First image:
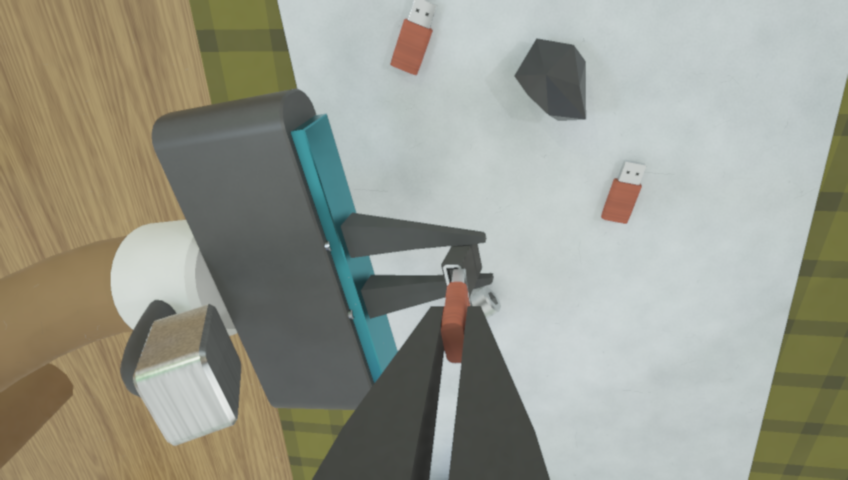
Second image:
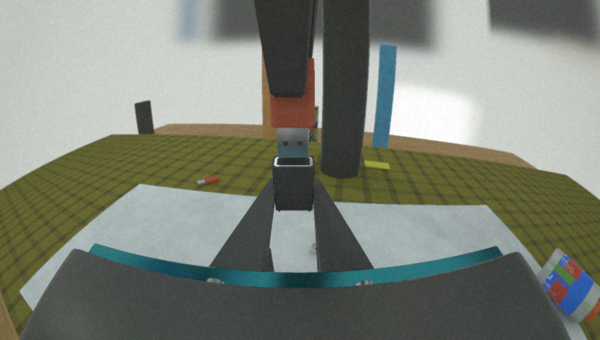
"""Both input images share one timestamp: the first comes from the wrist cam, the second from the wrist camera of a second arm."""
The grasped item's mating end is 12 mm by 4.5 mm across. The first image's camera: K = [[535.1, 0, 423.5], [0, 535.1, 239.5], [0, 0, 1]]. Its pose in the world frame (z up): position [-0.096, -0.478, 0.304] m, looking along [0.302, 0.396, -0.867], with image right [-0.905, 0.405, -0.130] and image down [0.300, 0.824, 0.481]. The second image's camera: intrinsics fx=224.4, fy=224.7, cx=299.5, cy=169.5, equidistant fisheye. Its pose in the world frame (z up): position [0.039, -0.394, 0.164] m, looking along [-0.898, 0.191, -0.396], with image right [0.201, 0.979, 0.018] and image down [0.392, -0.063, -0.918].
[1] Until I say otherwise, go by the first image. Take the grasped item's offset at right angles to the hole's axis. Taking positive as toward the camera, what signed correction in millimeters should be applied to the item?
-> -1.5 mm
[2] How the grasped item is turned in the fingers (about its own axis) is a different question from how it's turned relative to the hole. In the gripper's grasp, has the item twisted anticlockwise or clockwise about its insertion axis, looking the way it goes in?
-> Anticlockwise
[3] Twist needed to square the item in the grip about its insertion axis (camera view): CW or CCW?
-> CW
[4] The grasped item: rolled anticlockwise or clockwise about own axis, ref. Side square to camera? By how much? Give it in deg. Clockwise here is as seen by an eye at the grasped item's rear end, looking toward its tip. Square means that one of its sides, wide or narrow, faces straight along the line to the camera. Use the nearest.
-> Anticlockwise, 13 deg
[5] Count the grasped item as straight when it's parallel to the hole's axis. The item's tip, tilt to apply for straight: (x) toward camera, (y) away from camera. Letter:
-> x
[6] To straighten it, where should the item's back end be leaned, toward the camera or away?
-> It should be leaned away from the camera.
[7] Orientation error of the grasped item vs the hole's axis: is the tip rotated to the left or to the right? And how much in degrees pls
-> Left, 10 deg
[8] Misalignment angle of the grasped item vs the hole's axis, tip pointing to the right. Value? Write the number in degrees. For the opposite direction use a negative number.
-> -10
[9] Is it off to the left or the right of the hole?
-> right
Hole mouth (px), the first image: [455, 281]
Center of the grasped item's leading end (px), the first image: [461, 282]
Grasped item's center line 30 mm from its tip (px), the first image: [455, 330]
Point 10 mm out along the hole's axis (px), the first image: [447, 296]
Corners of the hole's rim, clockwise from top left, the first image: [445, 267], [458, 267], [464, 295], [451, 295]
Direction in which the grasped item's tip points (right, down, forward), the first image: [0.12, -0.45, 0.88]
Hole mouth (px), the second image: [293, 161]
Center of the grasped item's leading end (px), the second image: [293, 156]
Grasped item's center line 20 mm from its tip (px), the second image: [292, 104]
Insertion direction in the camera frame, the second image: [0.00, 0.82, 0.57]
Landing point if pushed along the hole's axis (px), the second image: [293, 157]
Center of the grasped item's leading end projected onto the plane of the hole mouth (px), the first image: [461, 281]
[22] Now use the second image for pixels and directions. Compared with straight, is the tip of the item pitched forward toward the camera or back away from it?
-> The tip is pitched forward toward the camera.
